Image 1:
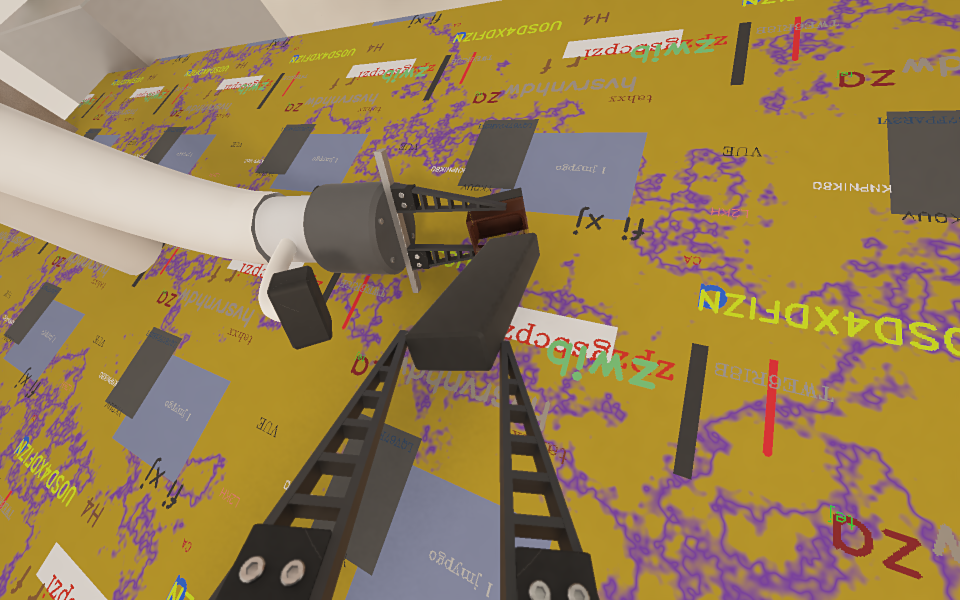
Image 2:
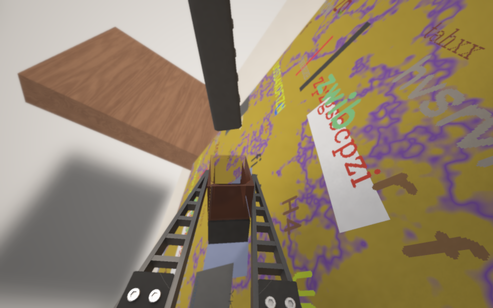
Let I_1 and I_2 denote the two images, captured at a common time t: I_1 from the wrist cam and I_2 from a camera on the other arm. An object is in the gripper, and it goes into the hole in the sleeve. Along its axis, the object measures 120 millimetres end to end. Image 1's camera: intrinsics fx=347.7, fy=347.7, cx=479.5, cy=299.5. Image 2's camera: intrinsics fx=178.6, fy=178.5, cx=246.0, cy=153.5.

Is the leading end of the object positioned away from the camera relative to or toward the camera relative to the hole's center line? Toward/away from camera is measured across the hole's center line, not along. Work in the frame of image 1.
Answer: toward
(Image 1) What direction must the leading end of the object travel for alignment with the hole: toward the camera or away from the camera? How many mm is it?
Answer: away, 4.0 mm
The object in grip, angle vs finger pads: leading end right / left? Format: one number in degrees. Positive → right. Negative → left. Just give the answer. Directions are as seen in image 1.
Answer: 15
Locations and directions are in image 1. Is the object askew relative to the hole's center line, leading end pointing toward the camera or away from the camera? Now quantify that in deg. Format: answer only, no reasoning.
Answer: away, 8°
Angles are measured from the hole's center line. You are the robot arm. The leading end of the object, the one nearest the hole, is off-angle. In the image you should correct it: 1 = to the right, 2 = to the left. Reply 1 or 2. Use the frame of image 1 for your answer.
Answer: 2
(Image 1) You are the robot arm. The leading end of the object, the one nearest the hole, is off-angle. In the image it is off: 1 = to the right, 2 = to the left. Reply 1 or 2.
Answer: 1
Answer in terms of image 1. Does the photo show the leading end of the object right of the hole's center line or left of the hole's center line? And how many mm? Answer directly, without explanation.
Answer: right, 10.2 mm
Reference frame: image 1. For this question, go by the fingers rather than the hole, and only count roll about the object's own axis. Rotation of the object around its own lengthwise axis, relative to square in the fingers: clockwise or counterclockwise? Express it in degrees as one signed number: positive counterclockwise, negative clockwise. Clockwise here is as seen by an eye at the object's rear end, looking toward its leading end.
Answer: 20
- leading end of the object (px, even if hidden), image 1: (514, 247)
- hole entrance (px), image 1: (499, 233)
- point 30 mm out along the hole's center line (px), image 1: (499, 252)
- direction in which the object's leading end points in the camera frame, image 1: [0.29, -0.45, 0.84]
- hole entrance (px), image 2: (229, 168)
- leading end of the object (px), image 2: (227, 119)
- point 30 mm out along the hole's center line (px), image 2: (231, 127)
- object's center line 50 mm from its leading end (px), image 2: (214, 31)
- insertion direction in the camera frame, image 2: [-0.08, 0.91, 0.42]
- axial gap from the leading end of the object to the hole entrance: 32.7 mm
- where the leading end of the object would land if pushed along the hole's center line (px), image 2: (225, 161)
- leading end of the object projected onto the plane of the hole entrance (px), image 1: (512, 227)
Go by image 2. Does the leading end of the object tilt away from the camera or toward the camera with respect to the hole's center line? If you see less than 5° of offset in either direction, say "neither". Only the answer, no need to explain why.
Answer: away
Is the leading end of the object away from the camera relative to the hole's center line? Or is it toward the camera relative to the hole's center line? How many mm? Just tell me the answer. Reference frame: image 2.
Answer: away, 10.5 mm
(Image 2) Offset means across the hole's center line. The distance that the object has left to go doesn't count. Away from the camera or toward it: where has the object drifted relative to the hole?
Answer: Away from it
